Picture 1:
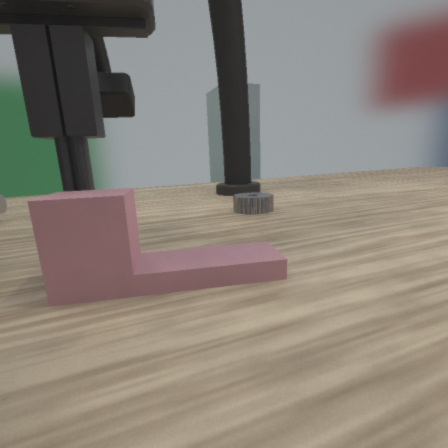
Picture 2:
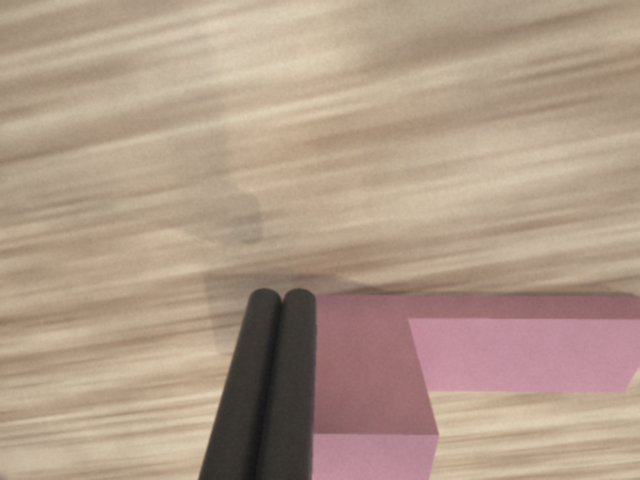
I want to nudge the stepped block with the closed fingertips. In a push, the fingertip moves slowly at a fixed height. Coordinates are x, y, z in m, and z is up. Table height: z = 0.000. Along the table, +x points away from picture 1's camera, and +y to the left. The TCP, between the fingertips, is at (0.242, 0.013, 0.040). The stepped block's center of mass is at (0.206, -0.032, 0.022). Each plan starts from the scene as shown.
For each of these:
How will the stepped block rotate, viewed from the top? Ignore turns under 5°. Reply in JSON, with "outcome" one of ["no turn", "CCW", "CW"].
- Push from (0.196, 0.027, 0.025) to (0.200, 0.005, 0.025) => {"outcome": "no turn"}
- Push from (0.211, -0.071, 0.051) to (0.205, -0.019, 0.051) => {"outcome": "no turn"}
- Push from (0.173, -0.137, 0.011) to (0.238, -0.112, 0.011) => {"outcome": "CCW"}
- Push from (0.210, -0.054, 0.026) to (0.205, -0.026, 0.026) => {"outcome": "no turn"}
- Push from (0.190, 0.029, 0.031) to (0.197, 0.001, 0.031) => {"outcome": "no turn"}
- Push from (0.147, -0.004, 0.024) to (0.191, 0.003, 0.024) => {"outcome": "CW"}
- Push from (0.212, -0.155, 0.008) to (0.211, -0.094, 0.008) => {"outcome": "no turn"}
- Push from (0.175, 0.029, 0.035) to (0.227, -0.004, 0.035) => {"outcome": "CW"}
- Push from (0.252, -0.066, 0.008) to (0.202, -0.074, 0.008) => {"outcome": "CW"}
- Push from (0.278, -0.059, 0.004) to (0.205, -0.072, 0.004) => {"outcome": "CW"}
